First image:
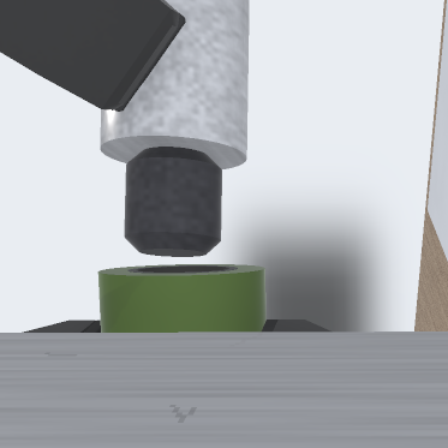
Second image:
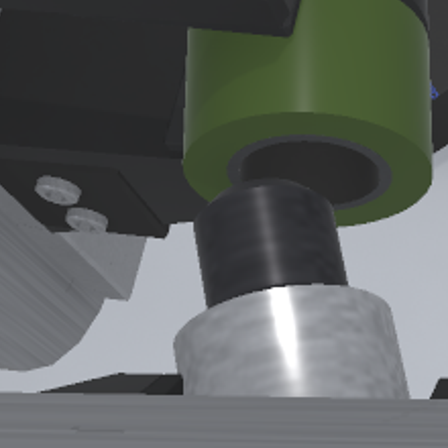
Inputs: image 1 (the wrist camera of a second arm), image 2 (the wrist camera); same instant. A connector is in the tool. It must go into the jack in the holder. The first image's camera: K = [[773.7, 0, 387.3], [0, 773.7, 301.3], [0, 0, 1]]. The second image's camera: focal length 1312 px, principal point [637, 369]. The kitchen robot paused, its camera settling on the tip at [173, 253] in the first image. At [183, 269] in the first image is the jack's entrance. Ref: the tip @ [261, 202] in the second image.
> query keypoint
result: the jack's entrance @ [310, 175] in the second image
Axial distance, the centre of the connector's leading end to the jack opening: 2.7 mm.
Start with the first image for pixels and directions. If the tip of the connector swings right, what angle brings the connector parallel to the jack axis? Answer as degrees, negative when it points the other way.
3
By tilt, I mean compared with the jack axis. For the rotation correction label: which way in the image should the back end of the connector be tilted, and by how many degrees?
Left, 3°
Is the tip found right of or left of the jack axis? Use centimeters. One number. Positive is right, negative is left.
-0.14
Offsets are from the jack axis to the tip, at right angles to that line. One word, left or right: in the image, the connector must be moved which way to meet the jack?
right
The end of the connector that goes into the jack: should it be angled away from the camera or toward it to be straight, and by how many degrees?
Away from the camera, 10°
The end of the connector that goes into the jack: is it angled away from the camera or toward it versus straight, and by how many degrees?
Toward the camera, 10°
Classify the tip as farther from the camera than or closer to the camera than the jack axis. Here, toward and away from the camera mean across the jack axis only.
closer
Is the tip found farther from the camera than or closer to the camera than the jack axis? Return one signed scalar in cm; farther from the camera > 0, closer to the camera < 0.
-0.46
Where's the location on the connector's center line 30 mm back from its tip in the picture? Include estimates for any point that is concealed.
[177, 45]
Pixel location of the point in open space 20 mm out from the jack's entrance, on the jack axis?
[179, 131]
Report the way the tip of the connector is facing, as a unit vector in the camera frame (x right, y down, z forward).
[0.00, 1.00, -0.06]
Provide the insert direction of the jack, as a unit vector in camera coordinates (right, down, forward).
[0.00, 0.99, 0.11]
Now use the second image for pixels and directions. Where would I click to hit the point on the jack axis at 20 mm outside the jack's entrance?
[310, 367]
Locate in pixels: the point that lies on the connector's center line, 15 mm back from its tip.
[287, 342]
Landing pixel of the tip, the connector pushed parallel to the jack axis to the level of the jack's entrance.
[261, 178]
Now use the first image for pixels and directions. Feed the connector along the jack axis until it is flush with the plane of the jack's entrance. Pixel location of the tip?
[173, 271]
